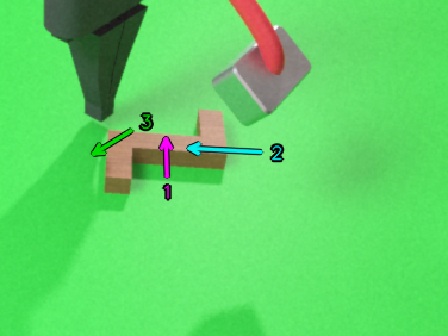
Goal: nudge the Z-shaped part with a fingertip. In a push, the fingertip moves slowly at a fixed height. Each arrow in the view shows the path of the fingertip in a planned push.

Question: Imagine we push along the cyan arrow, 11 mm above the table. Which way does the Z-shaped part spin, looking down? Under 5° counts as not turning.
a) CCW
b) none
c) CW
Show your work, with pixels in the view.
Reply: The push goes from (260, 152) to (189, 148).
In the view, it goes mostly left.
The center of mass is at (165, 149).
The push's line passes through the center of mass.
Pushing left, through the center of mass, slides it with almost no turn.
Answer: b
